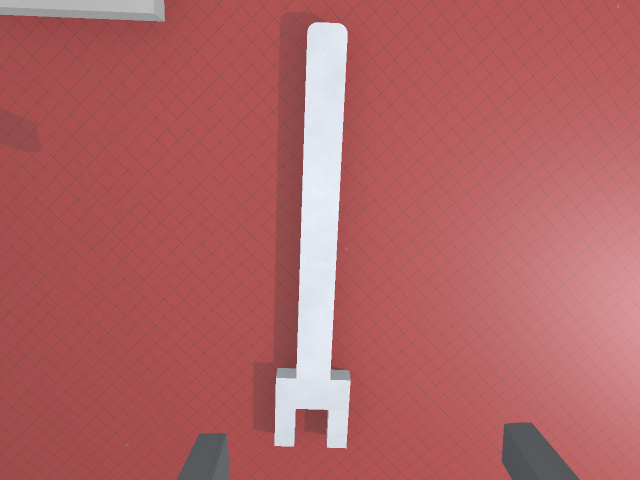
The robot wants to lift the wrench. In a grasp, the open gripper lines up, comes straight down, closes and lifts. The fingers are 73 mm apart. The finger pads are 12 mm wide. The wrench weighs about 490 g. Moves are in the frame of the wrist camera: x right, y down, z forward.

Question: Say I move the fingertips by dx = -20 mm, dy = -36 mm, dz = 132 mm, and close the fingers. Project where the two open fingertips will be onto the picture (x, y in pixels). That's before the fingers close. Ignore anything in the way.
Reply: (240, 275) and (370, 271)

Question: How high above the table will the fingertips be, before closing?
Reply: 7 mm

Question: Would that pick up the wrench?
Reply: Yes

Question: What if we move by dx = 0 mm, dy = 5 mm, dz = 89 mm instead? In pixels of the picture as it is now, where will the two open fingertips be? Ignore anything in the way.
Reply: (267, 373) and (424, 367)

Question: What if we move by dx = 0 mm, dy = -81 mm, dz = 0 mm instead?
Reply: (228, 147) and (502, 137)

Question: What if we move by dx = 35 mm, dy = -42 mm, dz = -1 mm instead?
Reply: (361, 294) and (637, 284)
